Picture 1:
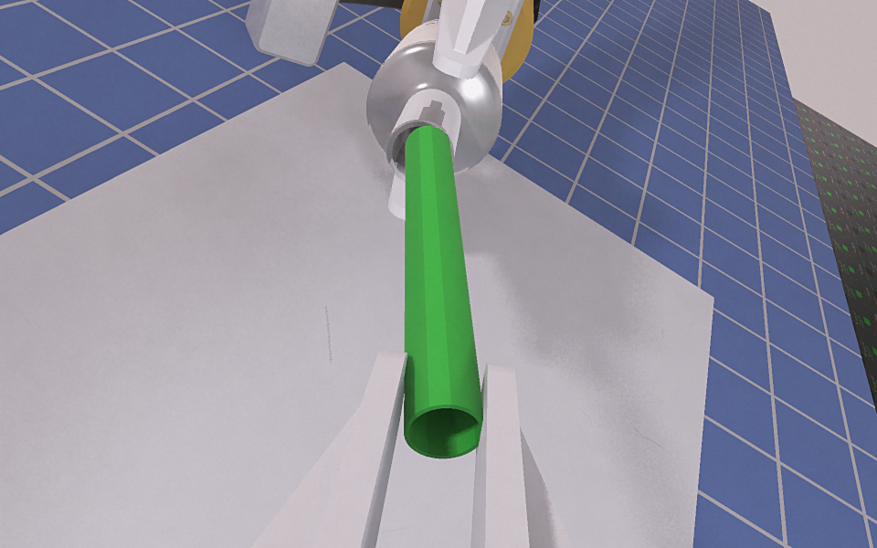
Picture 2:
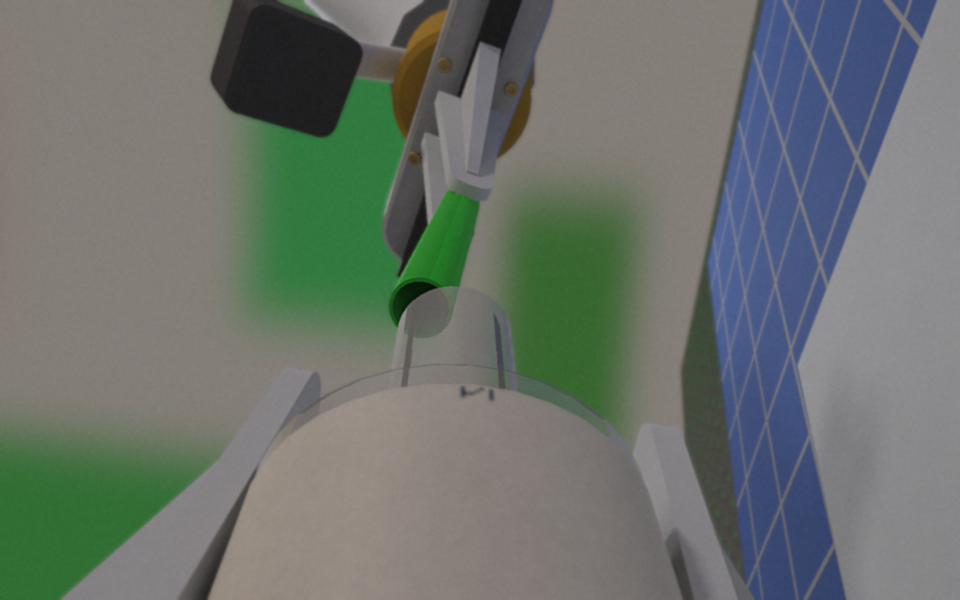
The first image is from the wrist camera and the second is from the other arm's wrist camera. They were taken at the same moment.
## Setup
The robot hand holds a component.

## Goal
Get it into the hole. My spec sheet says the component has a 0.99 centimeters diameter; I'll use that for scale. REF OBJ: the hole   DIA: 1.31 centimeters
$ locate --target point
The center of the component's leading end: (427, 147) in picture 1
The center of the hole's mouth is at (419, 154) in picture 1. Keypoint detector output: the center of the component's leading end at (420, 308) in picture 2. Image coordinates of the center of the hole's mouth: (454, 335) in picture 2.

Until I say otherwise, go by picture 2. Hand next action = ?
Tilt the component's rear end 5° left and 9° closer to the camera, pivoting on its tip. Shift the component 5.2 mm right. Then slide it straight in.
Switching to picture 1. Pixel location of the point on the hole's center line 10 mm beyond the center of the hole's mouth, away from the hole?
(414, 168)
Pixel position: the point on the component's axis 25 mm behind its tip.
(431, 205)
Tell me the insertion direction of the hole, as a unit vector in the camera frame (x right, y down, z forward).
[0.09, -0.48, 0.87]
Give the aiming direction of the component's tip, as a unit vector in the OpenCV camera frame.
[-0.03, -0.59, 0.80]
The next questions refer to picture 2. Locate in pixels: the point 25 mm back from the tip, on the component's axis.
(438, 263)
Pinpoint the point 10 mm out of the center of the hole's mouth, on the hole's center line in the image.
(455, 301)
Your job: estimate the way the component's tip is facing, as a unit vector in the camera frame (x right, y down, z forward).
[-0.06, 0.33, -0.94]
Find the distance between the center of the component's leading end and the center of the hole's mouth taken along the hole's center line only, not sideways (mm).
9.0
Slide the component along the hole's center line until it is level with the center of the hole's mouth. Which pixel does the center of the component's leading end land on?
(417, 339)
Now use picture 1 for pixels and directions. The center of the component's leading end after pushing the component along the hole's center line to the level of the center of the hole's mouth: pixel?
(431, 135)
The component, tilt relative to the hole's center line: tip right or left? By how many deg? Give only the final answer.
9° left
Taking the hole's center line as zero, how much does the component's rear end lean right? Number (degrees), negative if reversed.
9
